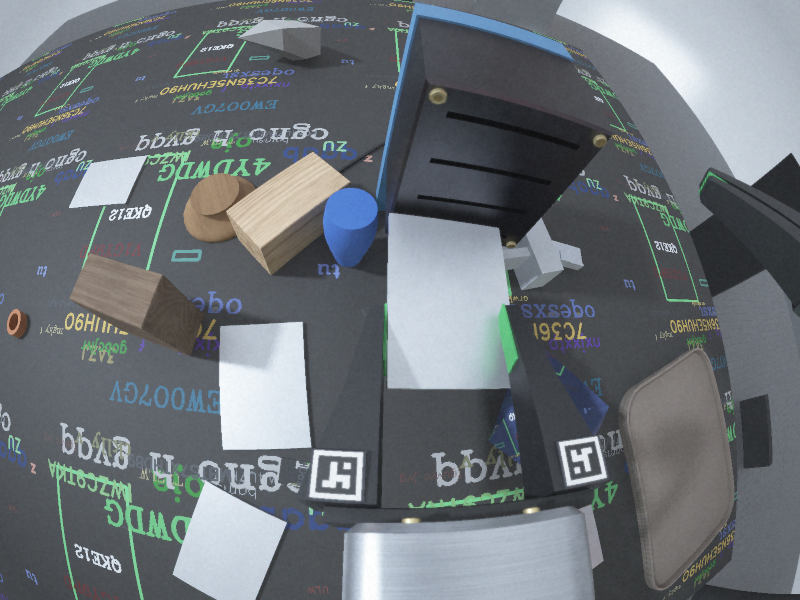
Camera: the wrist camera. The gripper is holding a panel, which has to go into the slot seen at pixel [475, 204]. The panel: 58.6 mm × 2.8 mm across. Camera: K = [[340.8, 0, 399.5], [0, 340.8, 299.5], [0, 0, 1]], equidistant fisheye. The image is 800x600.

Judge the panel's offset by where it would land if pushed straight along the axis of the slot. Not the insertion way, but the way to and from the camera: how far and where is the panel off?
6 mm too far from the camera
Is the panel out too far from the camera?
Yes
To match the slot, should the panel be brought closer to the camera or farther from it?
Closer
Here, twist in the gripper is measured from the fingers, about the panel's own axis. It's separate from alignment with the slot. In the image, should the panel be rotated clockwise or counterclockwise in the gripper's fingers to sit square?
counterclockwise
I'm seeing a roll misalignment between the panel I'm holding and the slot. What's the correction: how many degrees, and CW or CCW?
2° CCW
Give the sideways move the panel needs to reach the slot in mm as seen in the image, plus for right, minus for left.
+16 mm
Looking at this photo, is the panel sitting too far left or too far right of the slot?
It's sitting too far left.
